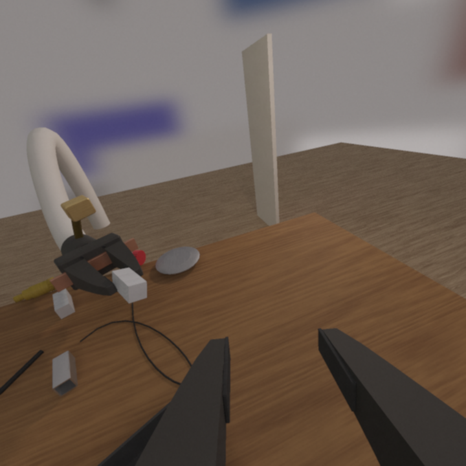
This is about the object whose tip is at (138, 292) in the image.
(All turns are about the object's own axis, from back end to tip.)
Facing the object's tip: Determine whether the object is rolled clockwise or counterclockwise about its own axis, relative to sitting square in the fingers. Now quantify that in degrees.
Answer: 21.0 degrees clockwise
